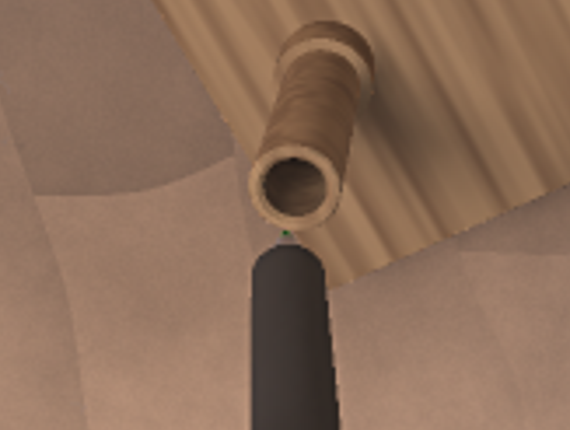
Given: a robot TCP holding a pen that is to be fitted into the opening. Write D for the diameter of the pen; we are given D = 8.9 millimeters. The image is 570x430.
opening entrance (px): (294, 189)
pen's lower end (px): (285, 234)
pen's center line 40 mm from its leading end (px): (294, 405)
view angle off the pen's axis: 26°
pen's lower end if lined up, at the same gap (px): (274, 264)
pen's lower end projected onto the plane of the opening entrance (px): (304, 162)
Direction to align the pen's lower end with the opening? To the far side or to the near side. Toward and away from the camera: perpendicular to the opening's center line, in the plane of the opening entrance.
far side
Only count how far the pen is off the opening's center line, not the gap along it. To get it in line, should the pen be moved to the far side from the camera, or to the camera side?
To the far side from the camera, 4.6 mm.
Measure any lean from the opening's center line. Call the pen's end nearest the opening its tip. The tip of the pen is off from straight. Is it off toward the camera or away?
away
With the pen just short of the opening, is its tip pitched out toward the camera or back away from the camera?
Back away from the camera
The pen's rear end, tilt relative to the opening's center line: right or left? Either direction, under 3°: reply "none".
right
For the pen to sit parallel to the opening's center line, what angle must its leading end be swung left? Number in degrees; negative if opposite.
-7
